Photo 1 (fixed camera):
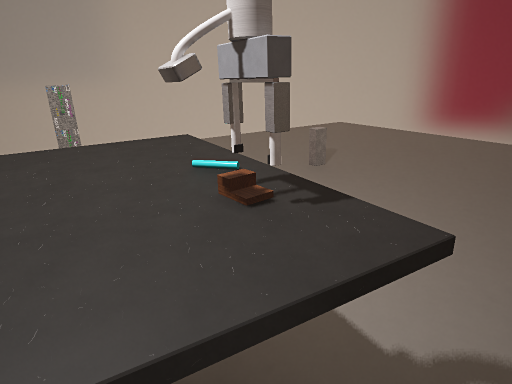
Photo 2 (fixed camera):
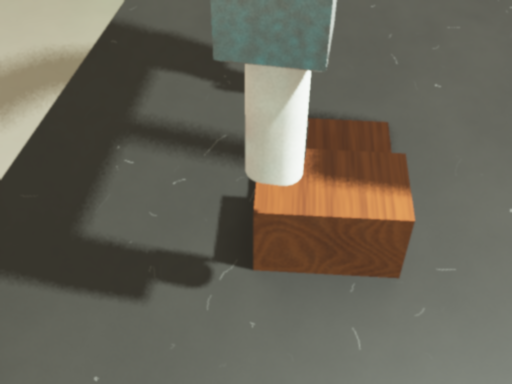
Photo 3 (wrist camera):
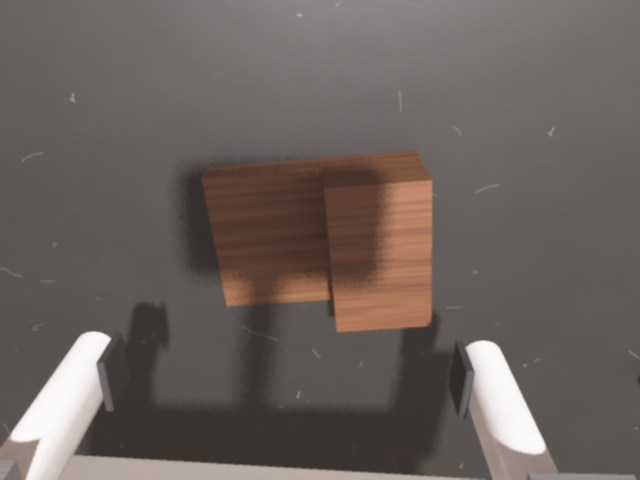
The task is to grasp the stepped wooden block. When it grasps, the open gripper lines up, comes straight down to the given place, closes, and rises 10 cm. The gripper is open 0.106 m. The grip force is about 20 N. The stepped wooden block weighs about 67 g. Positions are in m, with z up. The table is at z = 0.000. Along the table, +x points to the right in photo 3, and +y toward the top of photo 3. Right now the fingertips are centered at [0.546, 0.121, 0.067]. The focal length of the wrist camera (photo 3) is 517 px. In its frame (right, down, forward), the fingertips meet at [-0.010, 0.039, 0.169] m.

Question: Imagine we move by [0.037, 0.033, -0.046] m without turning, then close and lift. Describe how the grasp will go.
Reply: It's held firmly, and lifts cleanly.

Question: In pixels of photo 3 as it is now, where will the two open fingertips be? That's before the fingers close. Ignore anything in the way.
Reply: [252, 208] and [533, 214]

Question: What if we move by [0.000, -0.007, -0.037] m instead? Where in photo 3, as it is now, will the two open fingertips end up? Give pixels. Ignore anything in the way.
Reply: [161, 309] and [429, 315]

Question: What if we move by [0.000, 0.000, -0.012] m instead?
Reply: [138, 333] and [444, 340]

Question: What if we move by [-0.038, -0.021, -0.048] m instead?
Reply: [86, 322] and [333, 327]

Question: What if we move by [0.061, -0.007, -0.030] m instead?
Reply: [316, 322] and [593, 328]

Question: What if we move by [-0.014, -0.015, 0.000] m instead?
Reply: [94, 391] and [406, 398]
